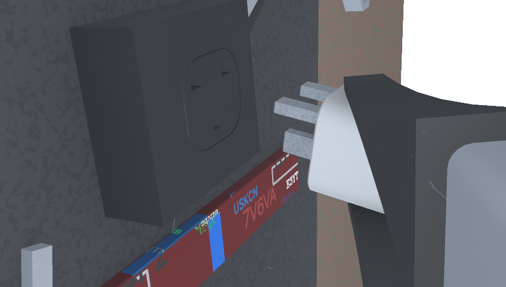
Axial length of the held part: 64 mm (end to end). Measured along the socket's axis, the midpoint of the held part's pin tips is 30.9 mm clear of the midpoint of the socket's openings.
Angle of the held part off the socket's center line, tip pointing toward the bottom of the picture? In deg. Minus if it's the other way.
-11
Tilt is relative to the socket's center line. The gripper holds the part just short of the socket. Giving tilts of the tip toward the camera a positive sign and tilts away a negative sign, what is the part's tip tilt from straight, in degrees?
+3°
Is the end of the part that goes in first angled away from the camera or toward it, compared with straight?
toward
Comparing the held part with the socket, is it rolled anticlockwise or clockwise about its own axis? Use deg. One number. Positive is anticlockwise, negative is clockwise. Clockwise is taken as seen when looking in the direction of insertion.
0
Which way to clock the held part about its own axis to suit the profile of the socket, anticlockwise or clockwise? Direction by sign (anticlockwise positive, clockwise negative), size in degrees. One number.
0
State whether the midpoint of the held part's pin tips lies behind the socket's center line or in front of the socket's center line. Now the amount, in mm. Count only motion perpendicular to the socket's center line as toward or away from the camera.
0.6 mm behind
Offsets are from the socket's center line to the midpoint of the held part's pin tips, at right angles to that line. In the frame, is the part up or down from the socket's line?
It's down from the line in the frame.
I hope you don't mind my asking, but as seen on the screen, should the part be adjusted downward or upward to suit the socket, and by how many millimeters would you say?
Upward, 6.6 mm
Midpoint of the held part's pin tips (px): (287, 120)
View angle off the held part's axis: 70°
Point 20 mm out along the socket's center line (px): (260, 100)
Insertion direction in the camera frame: [-0.89, -0.08, 0.45]
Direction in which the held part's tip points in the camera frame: [-0.88, -0.26, 0.39]
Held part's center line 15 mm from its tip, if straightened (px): (326, 123)
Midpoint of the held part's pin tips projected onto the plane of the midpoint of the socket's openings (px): (214, 115)
